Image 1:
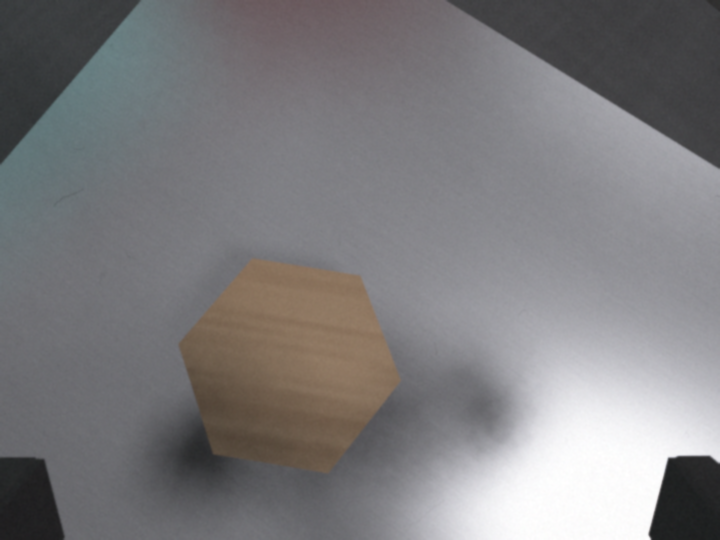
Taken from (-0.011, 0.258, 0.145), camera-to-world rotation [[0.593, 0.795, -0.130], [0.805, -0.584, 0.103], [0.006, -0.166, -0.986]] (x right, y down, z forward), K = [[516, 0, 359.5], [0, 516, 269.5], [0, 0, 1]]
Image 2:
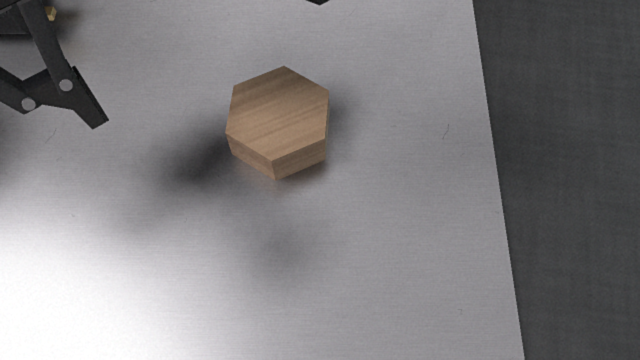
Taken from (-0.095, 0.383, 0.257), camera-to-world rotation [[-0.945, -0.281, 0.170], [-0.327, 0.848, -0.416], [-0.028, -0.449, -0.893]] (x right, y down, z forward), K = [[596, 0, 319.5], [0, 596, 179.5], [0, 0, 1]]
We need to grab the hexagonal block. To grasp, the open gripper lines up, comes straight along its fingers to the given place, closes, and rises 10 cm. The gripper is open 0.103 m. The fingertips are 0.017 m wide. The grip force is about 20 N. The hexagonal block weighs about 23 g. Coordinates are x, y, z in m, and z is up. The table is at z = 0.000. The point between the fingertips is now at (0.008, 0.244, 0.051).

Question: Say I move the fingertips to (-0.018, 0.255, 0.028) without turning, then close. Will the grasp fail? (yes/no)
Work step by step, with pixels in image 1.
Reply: Open fingertips: (93, 341) and (554, 340)
Their height above the table: 0.028 m
Way in: clear.
Between the pads: nothing. They close 0.004 m short of it.
Answer: yes

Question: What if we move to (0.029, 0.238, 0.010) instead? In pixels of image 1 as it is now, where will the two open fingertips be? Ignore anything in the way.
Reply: (175, 539) and (598, 537)

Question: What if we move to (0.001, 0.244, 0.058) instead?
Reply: (5, 473) and (654, 471)

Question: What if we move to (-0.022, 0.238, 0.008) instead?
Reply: (67, 369) and (465, 368)

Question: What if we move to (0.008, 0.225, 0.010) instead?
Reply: (83, 502) and (502, 501)
